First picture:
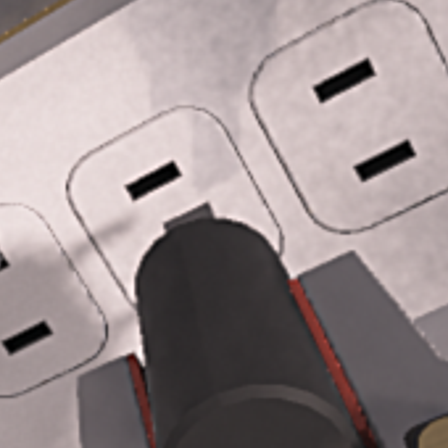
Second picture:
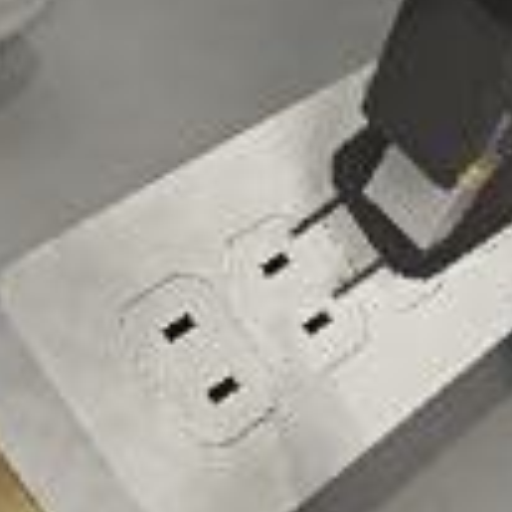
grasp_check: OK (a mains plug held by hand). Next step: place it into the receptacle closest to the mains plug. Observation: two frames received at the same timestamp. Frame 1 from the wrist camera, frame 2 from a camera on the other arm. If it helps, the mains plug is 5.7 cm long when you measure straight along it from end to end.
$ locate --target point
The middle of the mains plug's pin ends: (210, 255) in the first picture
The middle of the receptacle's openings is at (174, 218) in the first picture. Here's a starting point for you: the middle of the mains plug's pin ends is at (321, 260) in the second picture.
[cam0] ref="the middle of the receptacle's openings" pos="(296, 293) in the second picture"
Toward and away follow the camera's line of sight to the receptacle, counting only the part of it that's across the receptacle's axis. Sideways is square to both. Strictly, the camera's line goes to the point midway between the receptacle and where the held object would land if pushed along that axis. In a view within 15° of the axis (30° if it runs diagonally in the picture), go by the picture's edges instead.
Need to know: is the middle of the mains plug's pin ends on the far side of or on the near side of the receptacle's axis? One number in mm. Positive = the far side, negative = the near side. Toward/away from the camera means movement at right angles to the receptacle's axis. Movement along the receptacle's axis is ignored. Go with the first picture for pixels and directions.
+1
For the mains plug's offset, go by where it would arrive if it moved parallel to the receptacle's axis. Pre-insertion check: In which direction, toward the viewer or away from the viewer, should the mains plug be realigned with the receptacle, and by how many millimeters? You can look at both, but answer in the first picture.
Toward the viewer, 1 mm
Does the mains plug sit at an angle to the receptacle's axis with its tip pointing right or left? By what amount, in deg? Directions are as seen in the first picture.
0°
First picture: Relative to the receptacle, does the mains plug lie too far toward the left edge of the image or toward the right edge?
It lies too far toward the right edge.
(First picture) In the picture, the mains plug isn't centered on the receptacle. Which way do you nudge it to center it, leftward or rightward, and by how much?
Leftward, 3 mm
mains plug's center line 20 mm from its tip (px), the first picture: (230, 324)
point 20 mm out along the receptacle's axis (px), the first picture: (190, 277)
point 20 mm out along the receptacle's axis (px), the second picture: (362, 244)
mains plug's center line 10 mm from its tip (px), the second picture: (355, 235)
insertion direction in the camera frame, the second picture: [-0.64, 0.43, 0.64]
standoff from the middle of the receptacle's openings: 12 mm
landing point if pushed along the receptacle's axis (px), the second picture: (281, 290)
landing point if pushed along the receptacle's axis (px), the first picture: (199, 220)
